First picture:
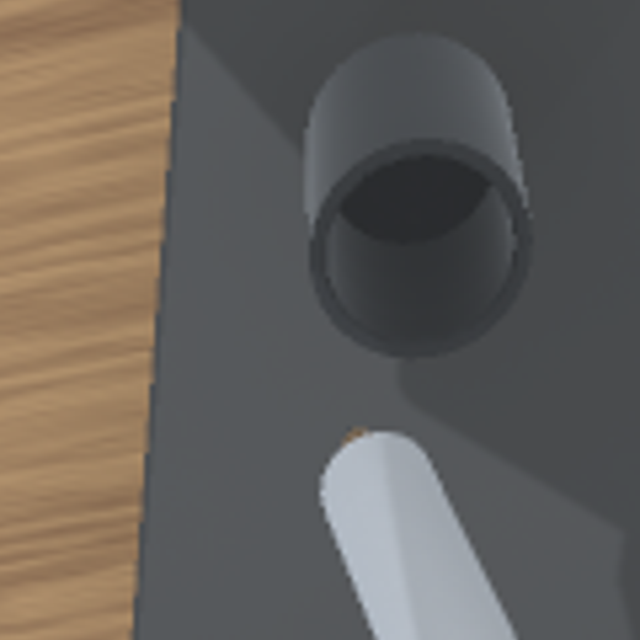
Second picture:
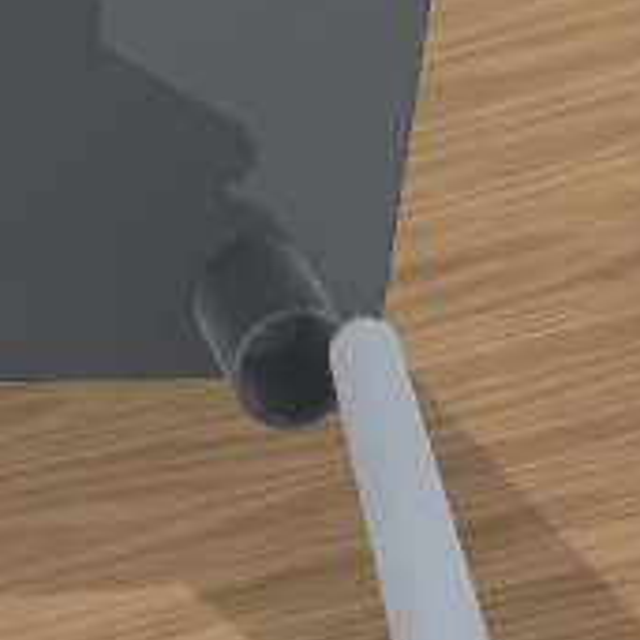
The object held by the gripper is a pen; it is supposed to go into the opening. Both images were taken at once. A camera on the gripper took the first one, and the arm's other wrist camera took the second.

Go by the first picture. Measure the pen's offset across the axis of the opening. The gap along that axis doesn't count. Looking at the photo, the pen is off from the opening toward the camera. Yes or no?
No
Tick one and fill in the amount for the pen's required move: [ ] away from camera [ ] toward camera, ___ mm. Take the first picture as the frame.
Toward camera, 13 mm
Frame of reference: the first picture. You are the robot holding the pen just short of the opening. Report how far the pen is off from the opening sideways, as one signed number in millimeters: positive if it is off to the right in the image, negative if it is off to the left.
-8 mm
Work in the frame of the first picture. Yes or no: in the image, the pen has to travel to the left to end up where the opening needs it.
No
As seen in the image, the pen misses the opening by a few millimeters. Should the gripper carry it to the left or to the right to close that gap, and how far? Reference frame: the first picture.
To the right, 8 mm
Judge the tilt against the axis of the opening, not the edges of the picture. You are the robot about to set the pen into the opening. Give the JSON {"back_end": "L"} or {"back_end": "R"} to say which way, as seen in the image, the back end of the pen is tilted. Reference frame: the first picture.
{"back_end": "R"}
